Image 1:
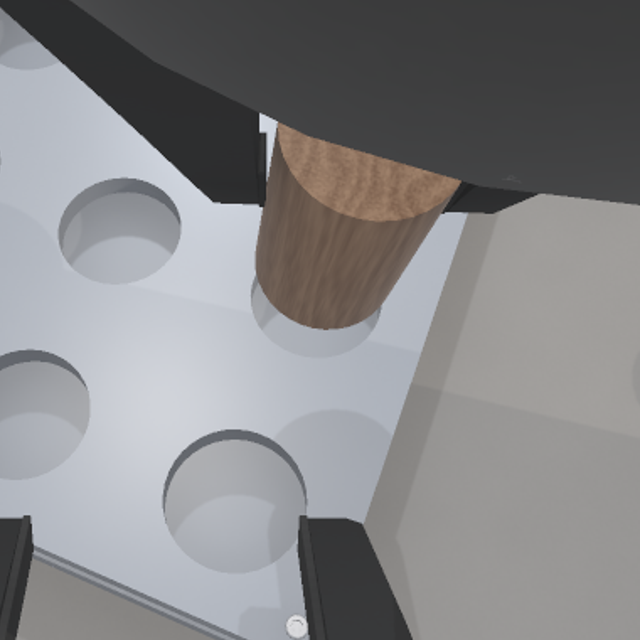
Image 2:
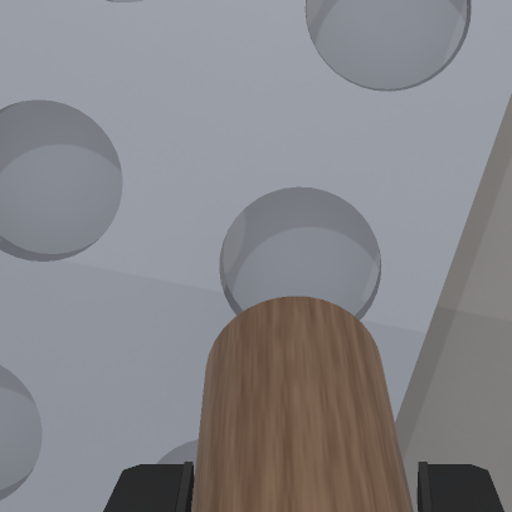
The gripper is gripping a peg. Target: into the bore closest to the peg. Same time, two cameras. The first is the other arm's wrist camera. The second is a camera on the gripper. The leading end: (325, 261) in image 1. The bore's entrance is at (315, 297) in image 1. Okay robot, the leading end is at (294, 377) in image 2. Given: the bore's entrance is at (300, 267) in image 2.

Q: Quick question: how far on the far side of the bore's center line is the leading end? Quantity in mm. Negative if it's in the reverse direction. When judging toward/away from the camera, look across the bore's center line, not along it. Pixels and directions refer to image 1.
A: -9.1
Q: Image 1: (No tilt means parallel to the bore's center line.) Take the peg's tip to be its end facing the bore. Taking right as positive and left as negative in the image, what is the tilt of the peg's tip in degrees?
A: -5°
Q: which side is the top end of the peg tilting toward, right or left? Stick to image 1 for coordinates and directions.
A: right
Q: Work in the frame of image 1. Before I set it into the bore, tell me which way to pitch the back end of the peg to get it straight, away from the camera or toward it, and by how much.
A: Away from the camera by 10°
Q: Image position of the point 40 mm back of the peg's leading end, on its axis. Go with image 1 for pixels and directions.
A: (356, 179)
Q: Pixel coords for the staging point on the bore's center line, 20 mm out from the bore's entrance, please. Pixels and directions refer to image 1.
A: (320, 253)
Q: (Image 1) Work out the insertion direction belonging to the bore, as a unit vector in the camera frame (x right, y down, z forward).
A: [0.05, 0.51, 0.86]
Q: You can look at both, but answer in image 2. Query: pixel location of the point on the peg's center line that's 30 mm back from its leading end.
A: (300, 496)
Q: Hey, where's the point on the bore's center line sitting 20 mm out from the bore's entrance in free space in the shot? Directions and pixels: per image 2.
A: (296, 294)
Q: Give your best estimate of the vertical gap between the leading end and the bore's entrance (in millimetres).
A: 33.5 mm
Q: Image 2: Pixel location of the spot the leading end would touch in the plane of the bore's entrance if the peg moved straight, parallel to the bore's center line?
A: (301, 317)
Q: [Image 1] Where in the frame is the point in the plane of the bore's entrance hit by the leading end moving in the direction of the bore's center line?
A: (315, 335)
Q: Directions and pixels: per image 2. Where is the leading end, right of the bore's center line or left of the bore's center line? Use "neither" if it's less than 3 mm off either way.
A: neither
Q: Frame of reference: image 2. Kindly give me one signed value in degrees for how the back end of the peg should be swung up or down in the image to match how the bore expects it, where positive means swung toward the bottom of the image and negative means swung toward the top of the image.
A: -11°
